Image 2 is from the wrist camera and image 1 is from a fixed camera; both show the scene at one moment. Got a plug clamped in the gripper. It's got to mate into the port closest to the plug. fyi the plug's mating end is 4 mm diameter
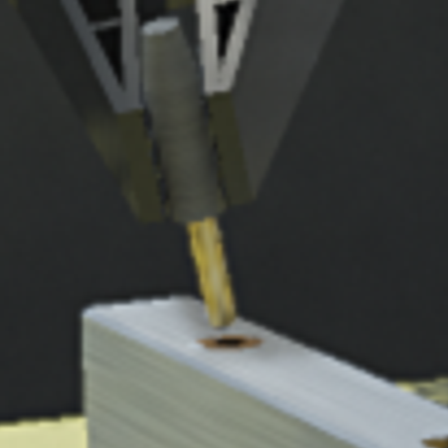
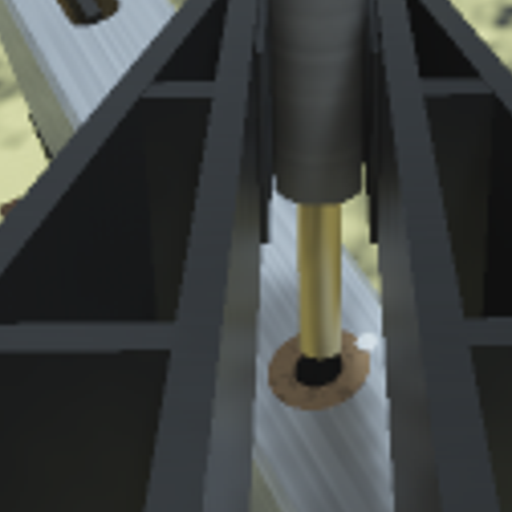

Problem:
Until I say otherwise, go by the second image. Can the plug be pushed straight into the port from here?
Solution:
No. Swing the plug's back end 12.4 degrees left and 11.3 degrees toward the camera, pivoting on its leading end. Shift the plug 1 mm left. Then push it straight in.
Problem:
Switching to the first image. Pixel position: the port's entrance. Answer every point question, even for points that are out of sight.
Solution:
[228, 342]
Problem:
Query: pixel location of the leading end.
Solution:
[223, 324]
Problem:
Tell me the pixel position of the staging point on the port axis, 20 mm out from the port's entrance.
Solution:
[226, 204]
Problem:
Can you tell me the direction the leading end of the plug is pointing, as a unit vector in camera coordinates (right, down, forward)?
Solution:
[0.22, 0.80, 0.56]
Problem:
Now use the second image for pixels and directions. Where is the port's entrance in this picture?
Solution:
[318, 368]
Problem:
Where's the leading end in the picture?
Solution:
[320, 351]
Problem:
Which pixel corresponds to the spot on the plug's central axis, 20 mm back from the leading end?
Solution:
[318, 163]
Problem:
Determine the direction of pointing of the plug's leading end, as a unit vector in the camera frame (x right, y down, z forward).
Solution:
[0.00, 0.88, 0.47]
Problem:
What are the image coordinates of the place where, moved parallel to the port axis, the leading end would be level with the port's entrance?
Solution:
[325, 369]
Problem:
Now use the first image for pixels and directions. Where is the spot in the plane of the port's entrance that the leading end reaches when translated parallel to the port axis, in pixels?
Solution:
[224, 342]
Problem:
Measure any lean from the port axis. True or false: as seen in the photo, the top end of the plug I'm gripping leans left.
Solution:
True
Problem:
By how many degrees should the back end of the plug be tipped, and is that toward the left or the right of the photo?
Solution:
10.1°, toward the right.
